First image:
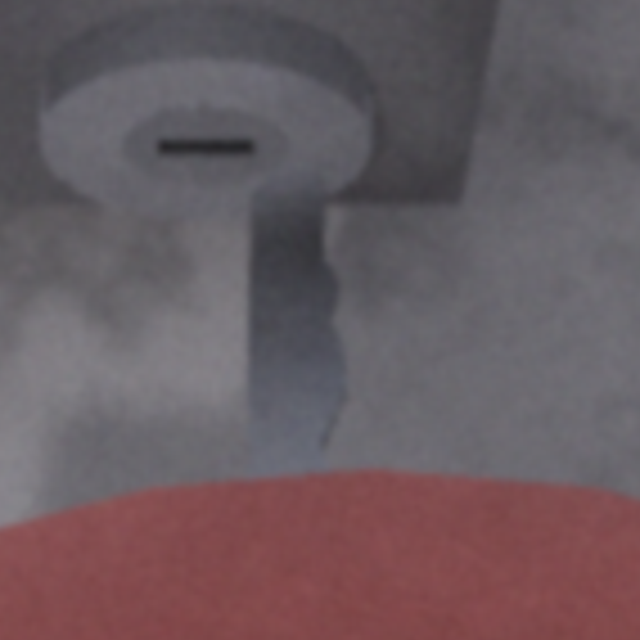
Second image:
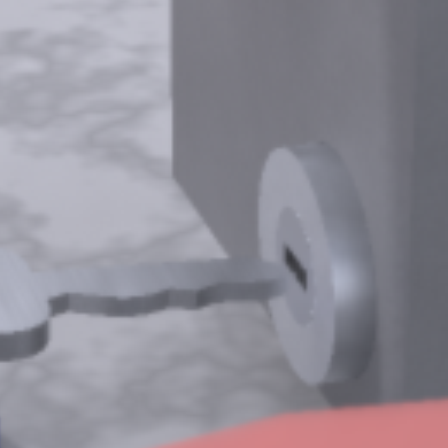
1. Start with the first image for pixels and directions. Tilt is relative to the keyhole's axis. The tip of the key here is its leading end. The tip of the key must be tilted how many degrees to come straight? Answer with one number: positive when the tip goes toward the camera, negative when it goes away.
+4.5°
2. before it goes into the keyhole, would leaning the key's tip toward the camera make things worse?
no
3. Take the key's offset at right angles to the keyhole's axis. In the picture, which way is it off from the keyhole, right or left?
right
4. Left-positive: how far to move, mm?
7.2 mm
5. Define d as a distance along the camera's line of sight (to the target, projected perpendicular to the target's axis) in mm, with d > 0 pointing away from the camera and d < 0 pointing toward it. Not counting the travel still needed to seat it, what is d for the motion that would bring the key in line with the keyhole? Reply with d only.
2.6
